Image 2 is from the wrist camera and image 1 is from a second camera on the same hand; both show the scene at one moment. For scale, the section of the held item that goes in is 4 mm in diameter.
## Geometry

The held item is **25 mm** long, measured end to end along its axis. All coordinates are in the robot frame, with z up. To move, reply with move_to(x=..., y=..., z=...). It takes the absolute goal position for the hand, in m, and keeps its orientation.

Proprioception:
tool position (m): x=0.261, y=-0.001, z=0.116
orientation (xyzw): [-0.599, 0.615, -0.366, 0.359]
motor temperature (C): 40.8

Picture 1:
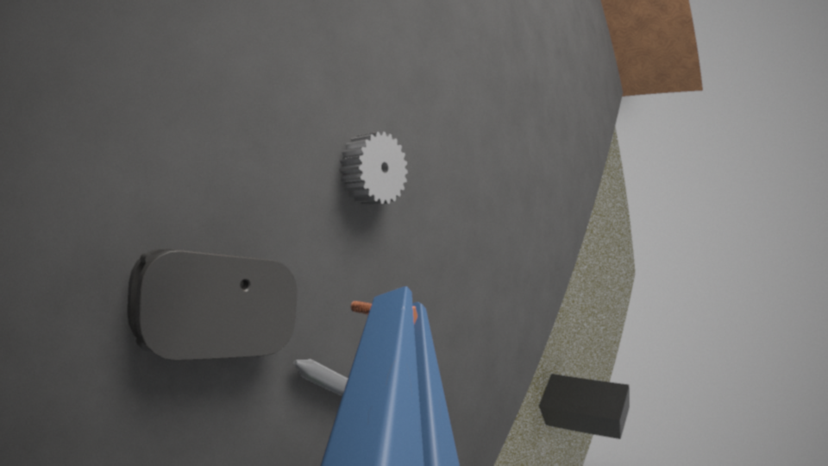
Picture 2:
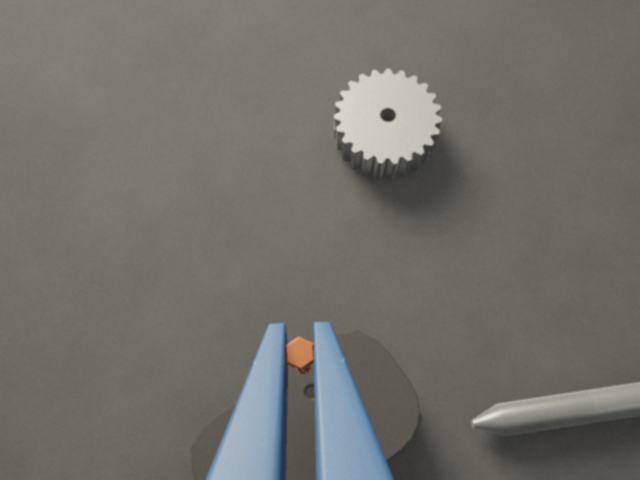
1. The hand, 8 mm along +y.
move_to(x=0.261, y=0.007, z=0.116)
